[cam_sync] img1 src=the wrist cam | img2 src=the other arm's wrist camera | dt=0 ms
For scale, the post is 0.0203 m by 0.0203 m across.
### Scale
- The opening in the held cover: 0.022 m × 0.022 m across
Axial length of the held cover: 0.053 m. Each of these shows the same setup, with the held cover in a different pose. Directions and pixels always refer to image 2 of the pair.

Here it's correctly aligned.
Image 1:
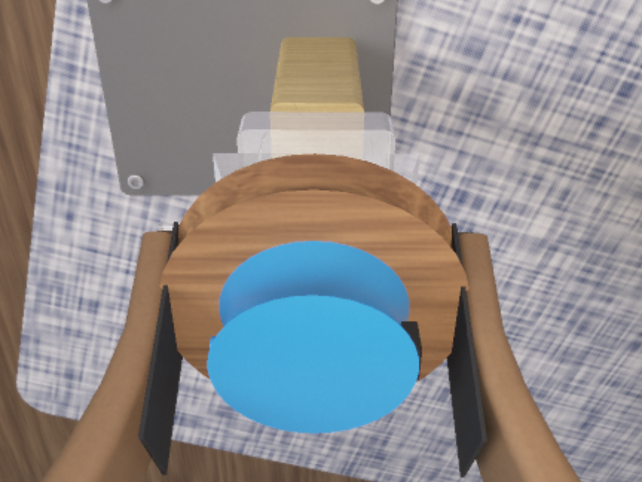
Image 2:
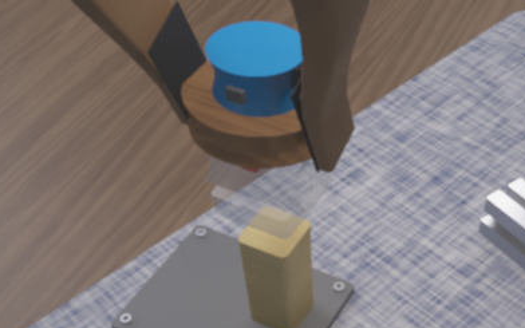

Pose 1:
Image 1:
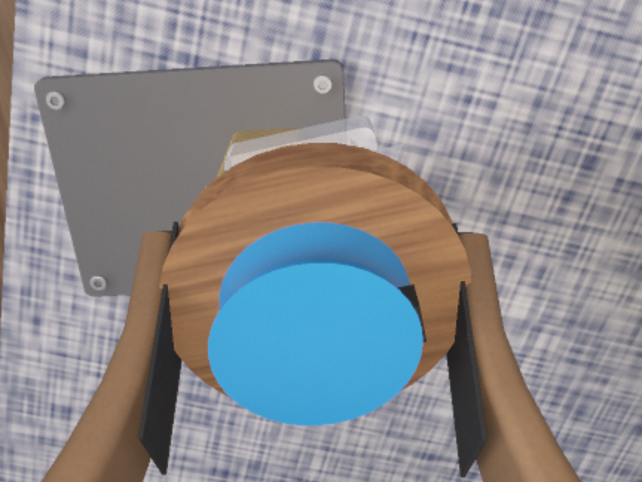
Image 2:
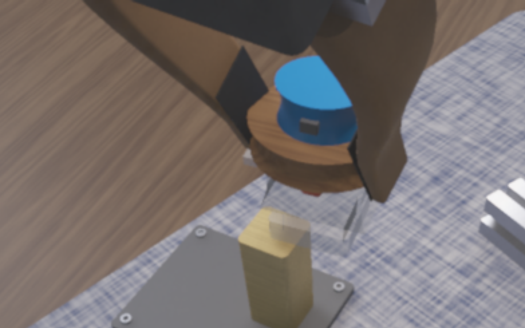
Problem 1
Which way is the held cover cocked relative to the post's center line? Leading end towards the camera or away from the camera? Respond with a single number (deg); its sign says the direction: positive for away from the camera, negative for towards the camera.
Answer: 0

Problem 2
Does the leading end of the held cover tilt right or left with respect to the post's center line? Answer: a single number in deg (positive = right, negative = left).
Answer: -2

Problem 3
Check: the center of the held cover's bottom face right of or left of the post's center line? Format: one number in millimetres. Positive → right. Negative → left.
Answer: 16.7

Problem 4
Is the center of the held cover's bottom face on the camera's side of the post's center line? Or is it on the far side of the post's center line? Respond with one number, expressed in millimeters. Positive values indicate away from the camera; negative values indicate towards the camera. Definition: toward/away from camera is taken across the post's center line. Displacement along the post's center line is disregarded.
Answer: 2.1

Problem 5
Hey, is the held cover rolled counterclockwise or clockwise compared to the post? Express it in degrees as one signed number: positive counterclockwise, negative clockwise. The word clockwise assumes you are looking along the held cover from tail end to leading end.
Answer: 9
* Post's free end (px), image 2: [274, 231]

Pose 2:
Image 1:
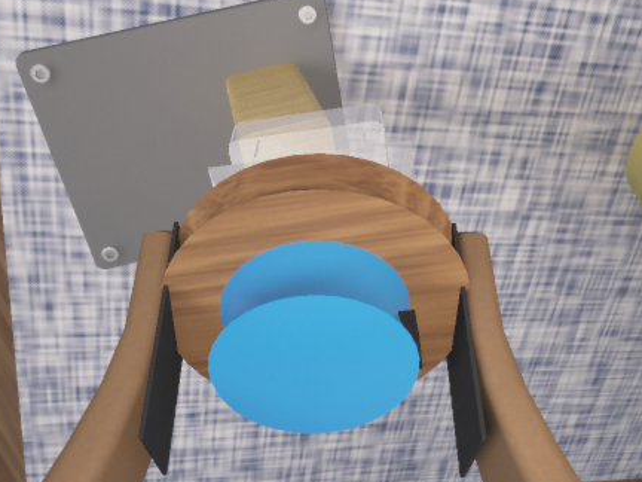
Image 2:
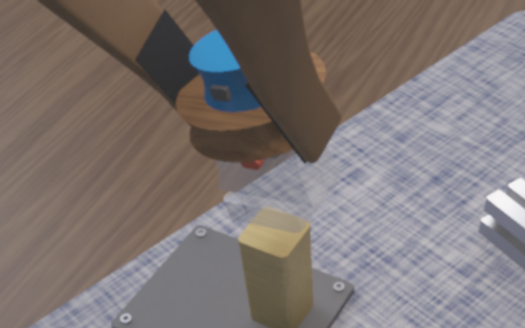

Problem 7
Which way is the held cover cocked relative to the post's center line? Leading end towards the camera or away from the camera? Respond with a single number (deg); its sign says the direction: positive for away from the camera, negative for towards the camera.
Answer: -5

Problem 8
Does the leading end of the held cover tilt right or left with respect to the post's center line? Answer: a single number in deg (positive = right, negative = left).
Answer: 11

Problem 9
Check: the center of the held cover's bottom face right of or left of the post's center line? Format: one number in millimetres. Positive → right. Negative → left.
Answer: 4.7

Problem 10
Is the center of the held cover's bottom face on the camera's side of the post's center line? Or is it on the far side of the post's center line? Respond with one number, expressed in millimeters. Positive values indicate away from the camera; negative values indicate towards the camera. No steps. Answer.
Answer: 0.6

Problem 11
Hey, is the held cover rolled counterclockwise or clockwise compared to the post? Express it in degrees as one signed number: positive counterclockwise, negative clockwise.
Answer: -1
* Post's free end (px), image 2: [274, 231]
